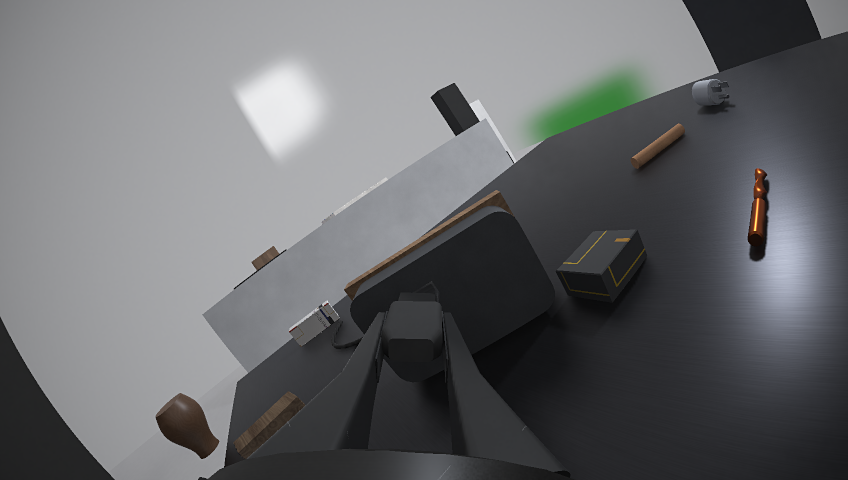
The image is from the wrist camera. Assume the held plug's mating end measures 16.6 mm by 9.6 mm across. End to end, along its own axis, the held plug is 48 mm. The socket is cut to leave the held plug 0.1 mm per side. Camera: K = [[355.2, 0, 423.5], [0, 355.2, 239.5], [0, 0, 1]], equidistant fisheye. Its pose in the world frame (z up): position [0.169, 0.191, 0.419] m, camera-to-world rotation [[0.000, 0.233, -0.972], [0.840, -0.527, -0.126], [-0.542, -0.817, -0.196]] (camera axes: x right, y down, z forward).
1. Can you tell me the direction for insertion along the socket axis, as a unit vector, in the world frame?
[-1.00, 0.00, 0.00]

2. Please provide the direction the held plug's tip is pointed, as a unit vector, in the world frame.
[-1.00, 0.01, -0.05]

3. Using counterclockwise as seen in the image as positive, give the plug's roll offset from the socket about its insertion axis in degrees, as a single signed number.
-33

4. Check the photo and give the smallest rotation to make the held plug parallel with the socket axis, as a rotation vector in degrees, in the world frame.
[0, 3, 1]

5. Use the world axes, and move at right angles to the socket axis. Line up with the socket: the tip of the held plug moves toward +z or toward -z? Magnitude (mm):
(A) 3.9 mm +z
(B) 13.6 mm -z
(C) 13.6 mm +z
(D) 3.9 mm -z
D

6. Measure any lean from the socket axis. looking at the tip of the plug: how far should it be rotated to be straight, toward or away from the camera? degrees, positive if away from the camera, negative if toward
-2°

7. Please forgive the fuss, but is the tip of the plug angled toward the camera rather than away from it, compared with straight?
No

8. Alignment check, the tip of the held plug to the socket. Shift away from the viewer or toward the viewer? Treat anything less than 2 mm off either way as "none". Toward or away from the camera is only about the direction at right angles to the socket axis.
away

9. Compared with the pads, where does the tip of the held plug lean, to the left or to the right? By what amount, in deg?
2° right

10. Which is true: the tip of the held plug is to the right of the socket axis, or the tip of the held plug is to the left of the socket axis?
left

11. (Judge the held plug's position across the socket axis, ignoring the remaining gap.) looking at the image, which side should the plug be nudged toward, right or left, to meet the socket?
right

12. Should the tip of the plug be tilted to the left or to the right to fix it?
The tip should be tilted to the left.
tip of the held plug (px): [417, 301]
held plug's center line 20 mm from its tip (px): [415, 318]
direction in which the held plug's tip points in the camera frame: [0.03, -0.20, 0.98]
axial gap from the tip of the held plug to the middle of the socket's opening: 11.0 mm
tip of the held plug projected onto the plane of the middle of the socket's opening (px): [418, 293]
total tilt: 3°
